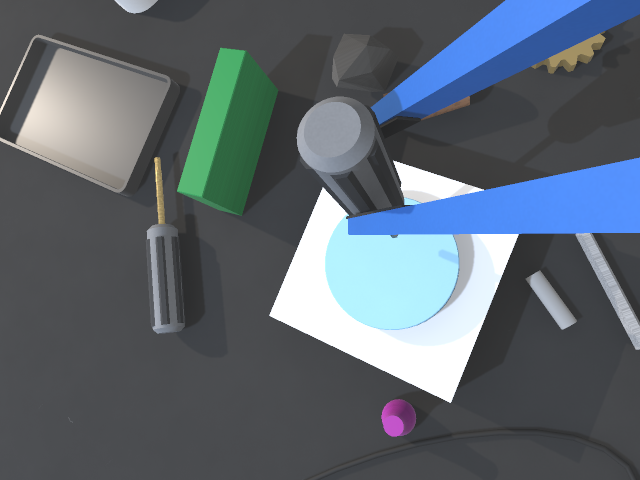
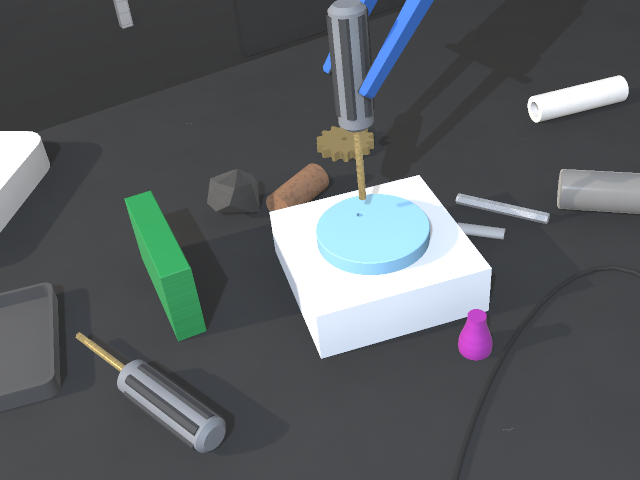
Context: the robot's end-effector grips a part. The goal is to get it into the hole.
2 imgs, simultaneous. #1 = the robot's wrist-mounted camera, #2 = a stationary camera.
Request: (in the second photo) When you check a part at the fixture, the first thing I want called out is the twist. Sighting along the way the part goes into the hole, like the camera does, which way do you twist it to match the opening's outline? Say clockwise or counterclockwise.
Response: clockwise
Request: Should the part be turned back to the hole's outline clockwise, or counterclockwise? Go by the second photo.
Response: clockwise
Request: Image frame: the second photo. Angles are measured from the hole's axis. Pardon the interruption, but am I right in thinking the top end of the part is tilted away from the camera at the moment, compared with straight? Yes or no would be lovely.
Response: Yes
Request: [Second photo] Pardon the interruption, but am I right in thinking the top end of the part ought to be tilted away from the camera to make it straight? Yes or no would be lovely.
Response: No
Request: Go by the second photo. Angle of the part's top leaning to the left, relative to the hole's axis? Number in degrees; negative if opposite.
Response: +1
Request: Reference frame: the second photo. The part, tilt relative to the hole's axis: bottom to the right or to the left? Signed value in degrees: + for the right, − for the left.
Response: +1
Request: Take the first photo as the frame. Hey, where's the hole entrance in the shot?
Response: [394, 234]
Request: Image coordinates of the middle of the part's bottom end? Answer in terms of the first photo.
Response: [395, 231]
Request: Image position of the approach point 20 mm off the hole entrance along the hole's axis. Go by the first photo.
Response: [389, 227]
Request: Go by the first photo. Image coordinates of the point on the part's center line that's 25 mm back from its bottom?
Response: [388, 220]
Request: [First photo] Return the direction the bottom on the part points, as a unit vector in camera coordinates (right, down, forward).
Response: [0.28, 0.18, 0.94]
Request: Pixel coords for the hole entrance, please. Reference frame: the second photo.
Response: [360, 214]
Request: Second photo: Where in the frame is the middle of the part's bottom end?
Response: [362, 198]
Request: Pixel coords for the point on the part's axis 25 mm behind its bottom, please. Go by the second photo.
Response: [359, 165]
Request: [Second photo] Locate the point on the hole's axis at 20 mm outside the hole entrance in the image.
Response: [358, 189]
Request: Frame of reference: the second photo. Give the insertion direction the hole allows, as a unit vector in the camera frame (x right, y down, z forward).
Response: [0.08, 0.78, 0.62]
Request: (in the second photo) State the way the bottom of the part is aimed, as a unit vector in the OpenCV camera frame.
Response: [0.10, 0.80, 0.59]
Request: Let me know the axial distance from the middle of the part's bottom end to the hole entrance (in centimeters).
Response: 1.2 cm
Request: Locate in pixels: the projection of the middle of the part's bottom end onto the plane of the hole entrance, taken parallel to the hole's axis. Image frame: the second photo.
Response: [363, 213]
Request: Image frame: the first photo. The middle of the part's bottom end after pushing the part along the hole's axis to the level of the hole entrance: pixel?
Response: [398, 235]
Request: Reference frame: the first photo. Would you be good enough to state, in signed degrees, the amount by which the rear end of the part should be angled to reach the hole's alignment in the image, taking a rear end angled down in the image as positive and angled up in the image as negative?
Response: +2°
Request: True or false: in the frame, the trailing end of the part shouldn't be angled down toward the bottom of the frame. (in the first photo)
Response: False
